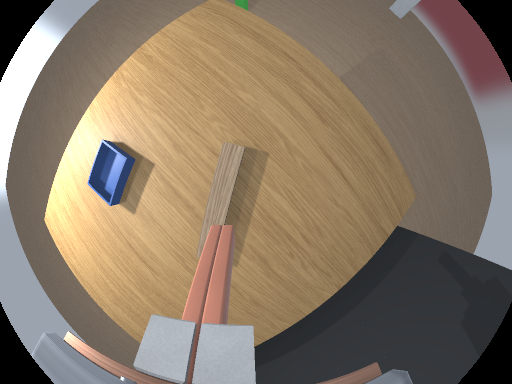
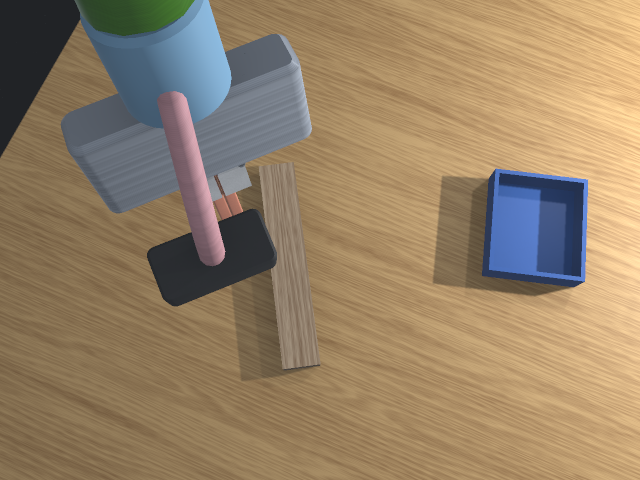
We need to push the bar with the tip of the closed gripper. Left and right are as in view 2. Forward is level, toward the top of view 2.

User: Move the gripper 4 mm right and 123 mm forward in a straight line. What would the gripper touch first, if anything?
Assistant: Nothing
